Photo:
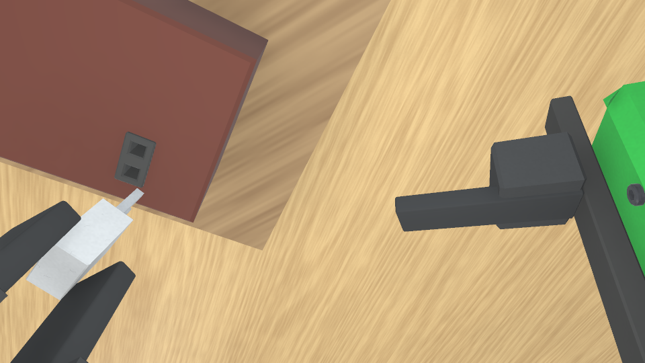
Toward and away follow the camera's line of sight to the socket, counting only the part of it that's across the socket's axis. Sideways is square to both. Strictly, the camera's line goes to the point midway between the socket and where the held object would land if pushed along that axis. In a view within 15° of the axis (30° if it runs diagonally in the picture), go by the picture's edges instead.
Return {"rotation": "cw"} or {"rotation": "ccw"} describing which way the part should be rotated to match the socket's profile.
{"rotation": "ccw"}

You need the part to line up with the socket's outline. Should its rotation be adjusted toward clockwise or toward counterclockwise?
It should be adjusted toward counterclockwise.

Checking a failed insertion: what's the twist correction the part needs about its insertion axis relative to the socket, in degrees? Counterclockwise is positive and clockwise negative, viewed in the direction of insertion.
17°

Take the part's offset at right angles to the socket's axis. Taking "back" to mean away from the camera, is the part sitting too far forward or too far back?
too far back

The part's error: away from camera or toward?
Away from the camera.

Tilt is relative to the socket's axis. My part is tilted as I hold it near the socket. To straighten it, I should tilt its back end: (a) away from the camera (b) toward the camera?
b

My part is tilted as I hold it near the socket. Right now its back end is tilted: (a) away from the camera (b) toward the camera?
a

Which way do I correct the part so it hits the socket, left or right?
left

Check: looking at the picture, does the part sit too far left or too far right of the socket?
Too far right

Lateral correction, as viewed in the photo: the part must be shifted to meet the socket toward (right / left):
Left

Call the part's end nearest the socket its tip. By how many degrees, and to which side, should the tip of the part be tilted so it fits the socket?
6° to the left

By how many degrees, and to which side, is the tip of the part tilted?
6° to the right

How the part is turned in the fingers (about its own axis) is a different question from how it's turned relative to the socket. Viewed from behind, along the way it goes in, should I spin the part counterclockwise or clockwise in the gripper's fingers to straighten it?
clockwise

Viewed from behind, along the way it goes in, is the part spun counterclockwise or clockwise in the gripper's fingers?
counterclockwise
